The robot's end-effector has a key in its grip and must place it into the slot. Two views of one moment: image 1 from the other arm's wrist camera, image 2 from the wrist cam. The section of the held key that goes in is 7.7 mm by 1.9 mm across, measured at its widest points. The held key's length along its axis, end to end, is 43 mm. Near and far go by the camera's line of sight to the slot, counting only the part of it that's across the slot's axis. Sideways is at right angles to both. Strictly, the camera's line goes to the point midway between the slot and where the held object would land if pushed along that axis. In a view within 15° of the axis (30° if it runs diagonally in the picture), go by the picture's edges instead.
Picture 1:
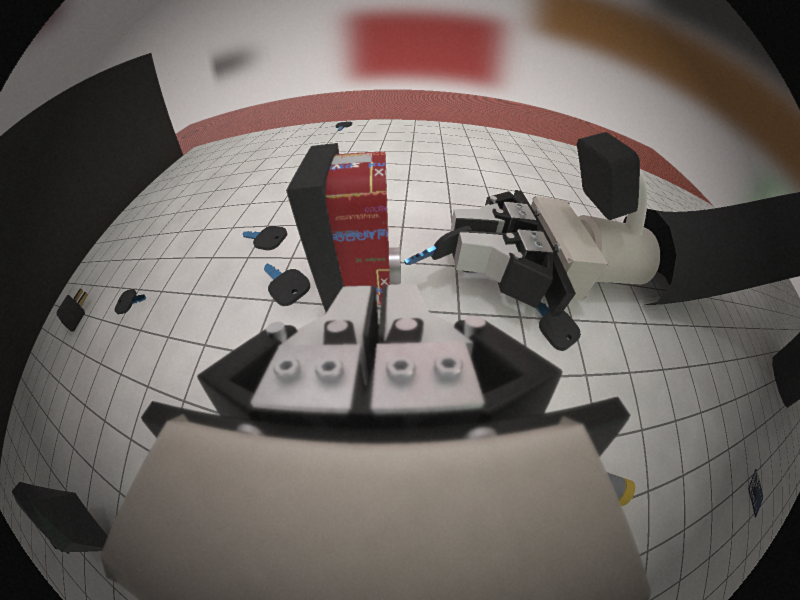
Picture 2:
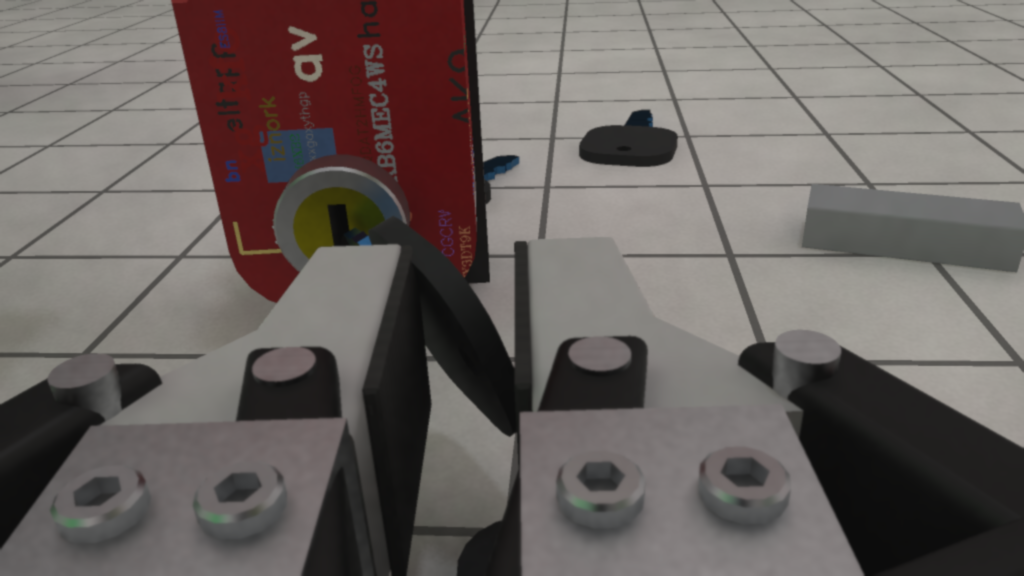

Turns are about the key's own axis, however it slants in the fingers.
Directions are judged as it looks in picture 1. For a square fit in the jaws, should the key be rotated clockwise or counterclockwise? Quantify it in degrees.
Counterclockwise, 19°

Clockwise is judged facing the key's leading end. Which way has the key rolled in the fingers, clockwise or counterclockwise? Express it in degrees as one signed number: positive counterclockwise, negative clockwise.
-19
